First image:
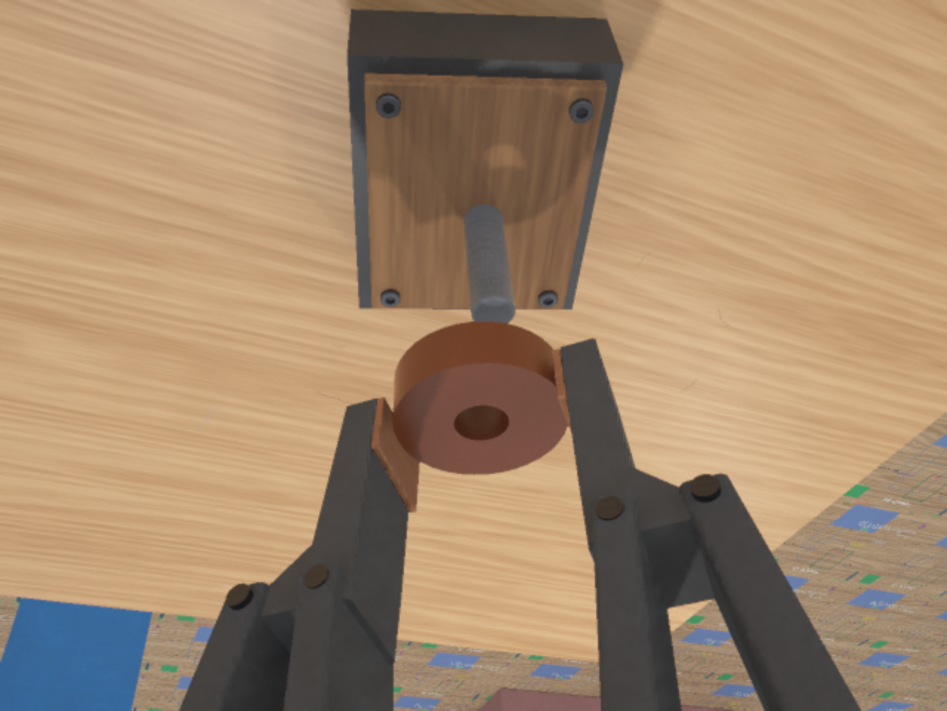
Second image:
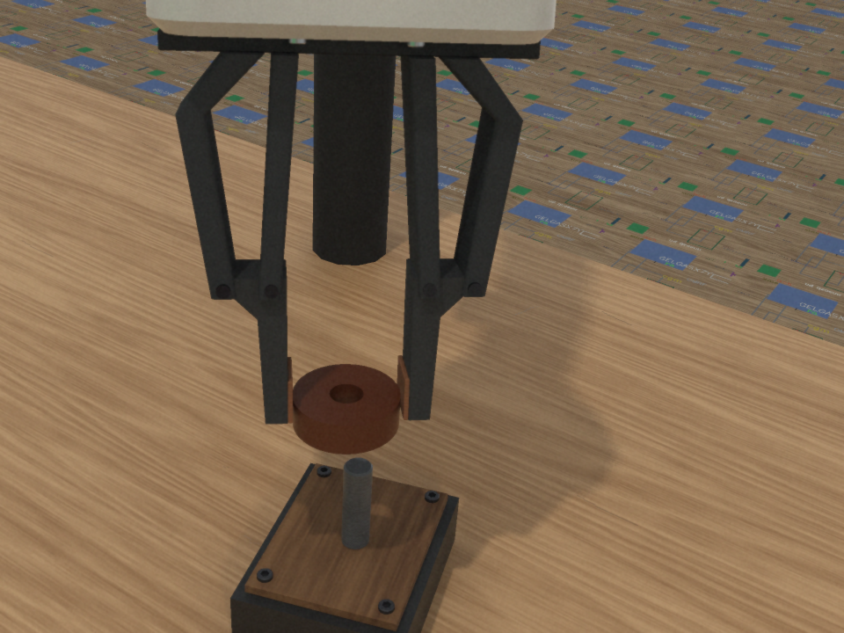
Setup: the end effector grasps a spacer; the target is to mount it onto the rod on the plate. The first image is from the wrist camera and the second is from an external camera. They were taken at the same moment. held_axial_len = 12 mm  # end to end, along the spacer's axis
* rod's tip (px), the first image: [493, 314]
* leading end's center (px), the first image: [478, 380]
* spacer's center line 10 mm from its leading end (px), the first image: [481, 415]
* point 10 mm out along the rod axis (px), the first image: [496, 345]
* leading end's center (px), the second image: [346, 421]
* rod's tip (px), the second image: [358, 465]
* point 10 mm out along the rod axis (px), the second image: [359, 443]
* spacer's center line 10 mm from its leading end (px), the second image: [346, 398]
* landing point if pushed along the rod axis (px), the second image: [344, 465]
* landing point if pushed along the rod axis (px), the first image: [473, 319]
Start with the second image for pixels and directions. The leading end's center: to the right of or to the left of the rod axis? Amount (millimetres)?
5.0 mm left
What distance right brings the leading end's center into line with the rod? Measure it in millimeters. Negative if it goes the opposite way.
5.0
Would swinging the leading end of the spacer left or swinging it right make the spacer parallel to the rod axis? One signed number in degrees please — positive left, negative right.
0.6
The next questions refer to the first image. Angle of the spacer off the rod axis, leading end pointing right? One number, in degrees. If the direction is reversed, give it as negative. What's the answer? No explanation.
0.7
